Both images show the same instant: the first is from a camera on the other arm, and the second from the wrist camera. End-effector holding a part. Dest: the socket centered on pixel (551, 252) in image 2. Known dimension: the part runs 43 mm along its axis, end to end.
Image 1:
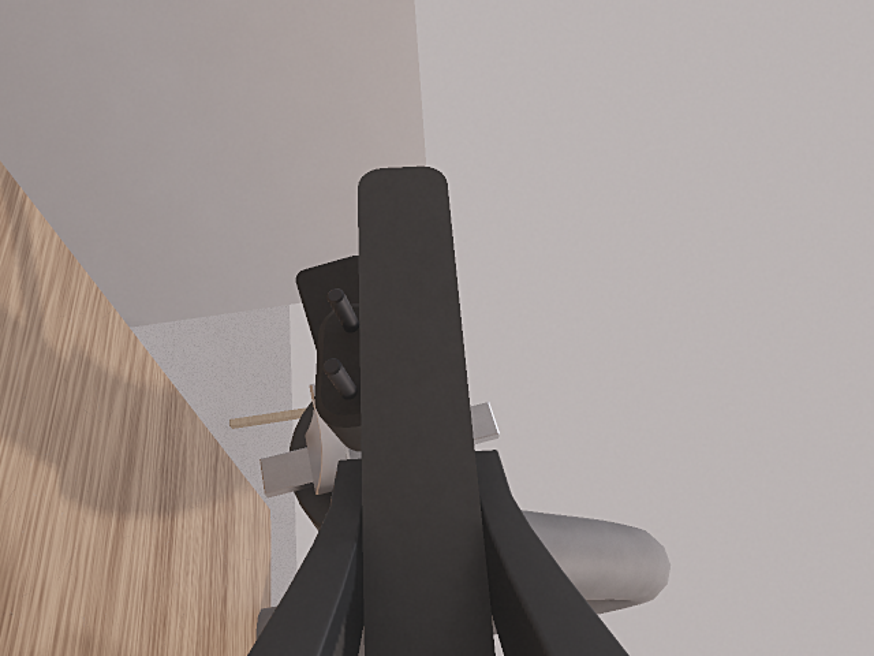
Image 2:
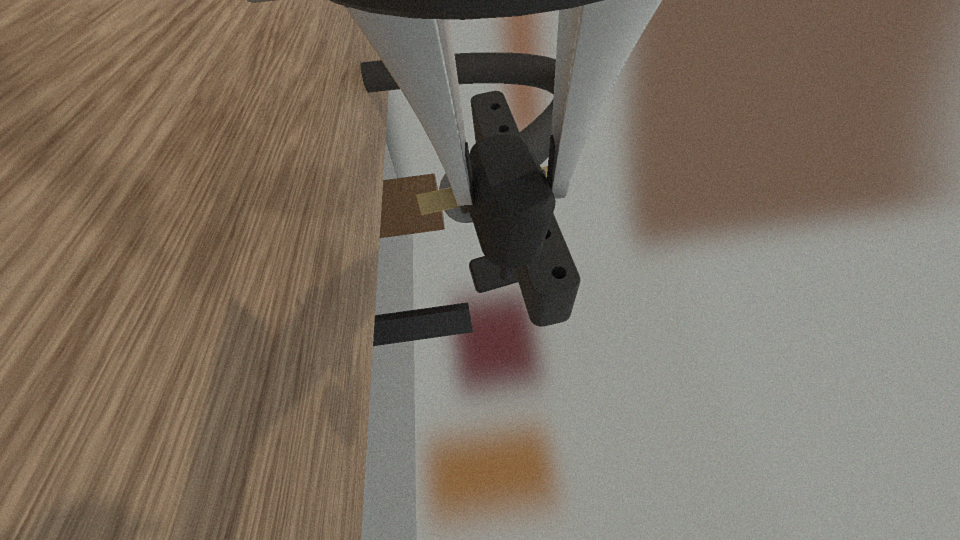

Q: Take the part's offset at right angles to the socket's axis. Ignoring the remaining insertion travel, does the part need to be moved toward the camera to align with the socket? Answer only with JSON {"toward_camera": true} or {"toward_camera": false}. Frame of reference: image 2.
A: {"toward_camera": false}
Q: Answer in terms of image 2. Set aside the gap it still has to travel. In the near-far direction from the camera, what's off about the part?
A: It's too near the camera.
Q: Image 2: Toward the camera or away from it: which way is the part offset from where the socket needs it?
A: Toward
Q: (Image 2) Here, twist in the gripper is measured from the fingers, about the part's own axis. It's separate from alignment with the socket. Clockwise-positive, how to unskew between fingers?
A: +13.6°
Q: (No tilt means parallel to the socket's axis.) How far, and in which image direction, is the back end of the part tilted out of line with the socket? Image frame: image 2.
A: 7.9° to the right
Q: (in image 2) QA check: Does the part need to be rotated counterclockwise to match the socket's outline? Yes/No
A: No
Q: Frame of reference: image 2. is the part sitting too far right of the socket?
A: no
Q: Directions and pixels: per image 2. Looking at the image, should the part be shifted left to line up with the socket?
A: No
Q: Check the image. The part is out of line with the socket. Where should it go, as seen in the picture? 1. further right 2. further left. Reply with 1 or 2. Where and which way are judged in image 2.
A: 1
